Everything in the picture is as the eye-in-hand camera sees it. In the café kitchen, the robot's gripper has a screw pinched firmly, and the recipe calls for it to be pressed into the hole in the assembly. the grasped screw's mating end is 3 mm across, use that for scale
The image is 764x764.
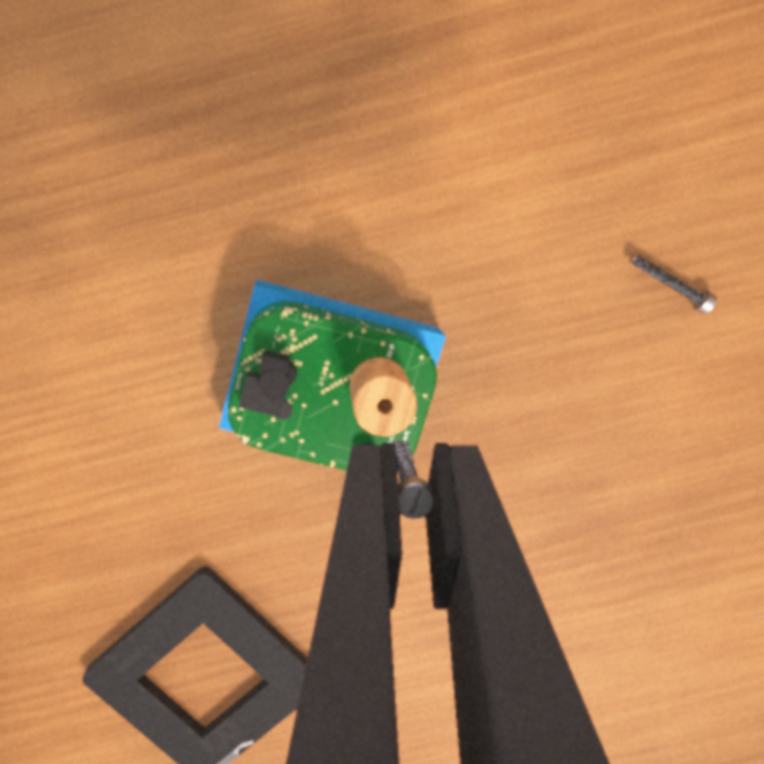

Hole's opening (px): (385, 406)
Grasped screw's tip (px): (400, 447)
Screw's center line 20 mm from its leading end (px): (412, 491)
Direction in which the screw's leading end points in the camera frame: [0.00, -0.24, 0.97]
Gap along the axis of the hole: 0.0309 m
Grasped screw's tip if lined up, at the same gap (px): (401, 458)
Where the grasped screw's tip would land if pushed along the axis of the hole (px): (384, 396)

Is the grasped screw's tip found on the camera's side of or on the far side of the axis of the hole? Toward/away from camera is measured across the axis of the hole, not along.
Camera's side

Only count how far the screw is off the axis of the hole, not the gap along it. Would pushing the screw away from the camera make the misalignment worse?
No
